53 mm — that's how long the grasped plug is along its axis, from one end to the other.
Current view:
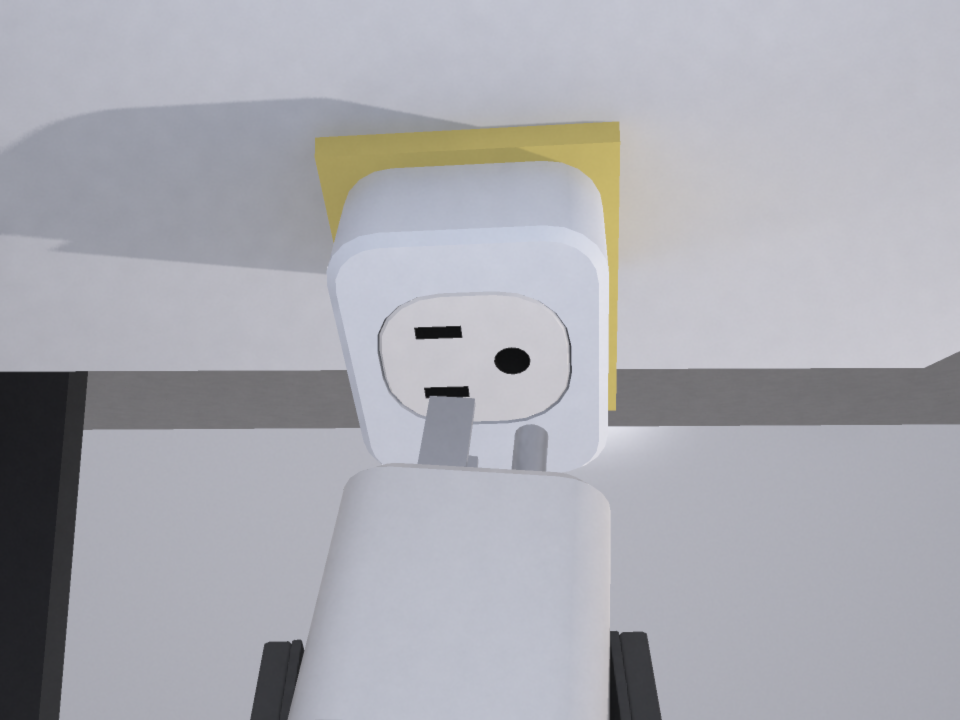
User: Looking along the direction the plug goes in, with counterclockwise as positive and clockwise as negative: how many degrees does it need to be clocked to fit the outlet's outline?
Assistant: 3.1°
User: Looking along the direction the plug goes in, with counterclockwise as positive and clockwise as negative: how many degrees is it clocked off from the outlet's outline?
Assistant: -3.1°
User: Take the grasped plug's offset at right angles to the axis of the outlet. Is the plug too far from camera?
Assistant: No
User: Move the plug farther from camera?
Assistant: Yes
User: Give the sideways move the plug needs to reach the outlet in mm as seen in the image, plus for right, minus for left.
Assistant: -3 mm
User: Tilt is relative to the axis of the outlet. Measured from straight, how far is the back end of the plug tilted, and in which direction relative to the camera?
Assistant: 3.7°, away from the camera
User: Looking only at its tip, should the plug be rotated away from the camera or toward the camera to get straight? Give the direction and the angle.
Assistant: Away from the camera, 3.7°
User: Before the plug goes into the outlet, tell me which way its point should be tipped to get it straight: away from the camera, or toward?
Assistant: Away
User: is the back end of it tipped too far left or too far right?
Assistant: left
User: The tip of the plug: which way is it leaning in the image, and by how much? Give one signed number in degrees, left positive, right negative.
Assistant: -3.1°
